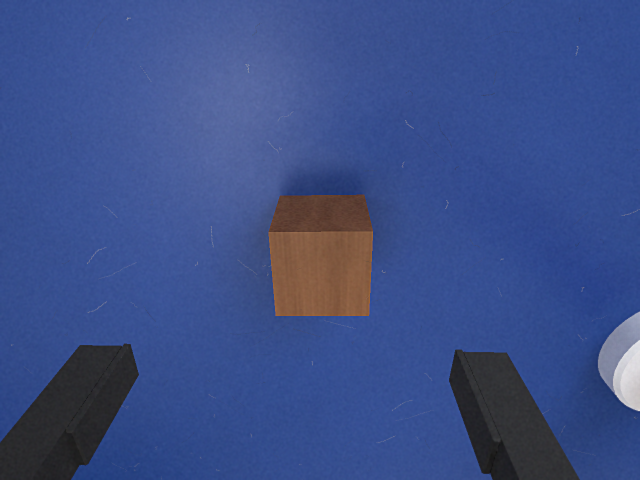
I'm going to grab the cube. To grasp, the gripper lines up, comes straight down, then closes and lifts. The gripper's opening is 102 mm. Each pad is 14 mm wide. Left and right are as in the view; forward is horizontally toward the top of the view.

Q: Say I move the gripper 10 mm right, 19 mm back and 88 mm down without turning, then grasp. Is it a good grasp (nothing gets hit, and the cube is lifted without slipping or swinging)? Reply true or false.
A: true

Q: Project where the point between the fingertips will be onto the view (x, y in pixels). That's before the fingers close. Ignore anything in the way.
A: (324, 269)

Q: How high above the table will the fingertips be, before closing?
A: 36 mm

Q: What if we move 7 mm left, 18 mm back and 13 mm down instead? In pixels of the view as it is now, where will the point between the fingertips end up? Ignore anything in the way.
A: (277, 372)

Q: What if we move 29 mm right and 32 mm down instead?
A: (372, 303)

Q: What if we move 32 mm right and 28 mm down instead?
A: (380, 309)

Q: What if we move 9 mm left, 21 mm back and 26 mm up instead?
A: (255, 479)
